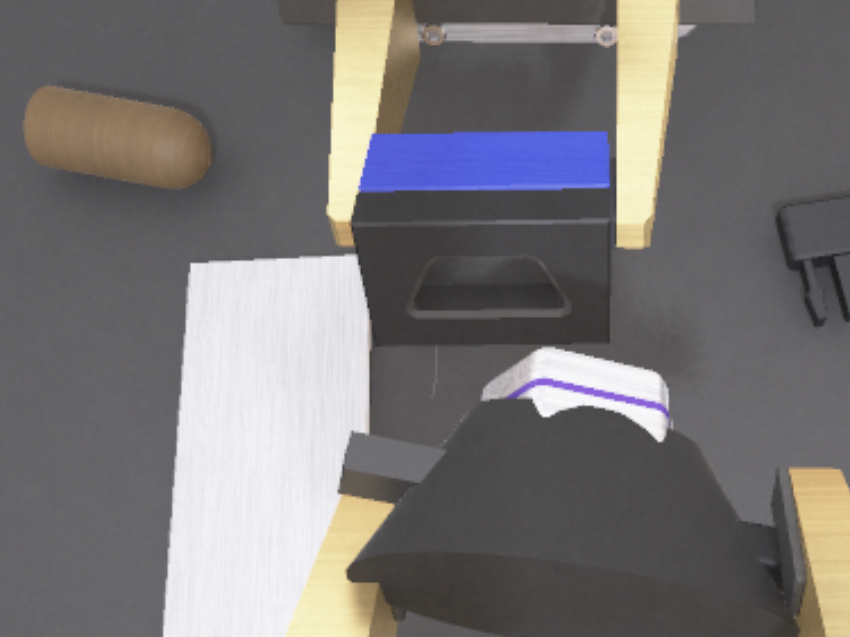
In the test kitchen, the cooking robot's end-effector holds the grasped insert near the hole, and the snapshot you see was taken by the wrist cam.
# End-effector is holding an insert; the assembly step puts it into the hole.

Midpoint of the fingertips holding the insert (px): [594, 486]
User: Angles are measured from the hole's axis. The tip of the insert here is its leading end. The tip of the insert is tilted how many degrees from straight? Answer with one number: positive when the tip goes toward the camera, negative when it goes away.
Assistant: +7°
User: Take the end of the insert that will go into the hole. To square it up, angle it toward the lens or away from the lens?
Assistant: Away from the lens
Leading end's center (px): [590, 384]
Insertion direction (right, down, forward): [-0.01, -0.73, 0.68]
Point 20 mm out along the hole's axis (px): [477, 383]
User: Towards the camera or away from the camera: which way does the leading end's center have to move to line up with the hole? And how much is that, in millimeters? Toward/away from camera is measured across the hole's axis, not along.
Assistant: Away, 17.4 mm
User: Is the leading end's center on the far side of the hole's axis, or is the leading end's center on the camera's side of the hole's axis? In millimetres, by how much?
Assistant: Camera's side, 17.4 mm
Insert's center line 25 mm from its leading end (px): [586, 584]
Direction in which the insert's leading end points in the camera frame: [0.01, -0.81, 0.59]
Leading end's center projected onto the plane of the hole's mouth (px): [588, 190]
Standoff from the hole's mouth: 37.4 mm
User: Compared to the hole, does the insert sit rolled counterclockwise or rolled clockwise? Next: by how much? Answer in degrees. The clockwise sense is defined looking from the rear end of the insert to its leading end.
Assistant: Clockwise, 19 degrees
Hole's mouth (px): [486, 287]
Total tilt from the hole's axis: 7 degrees
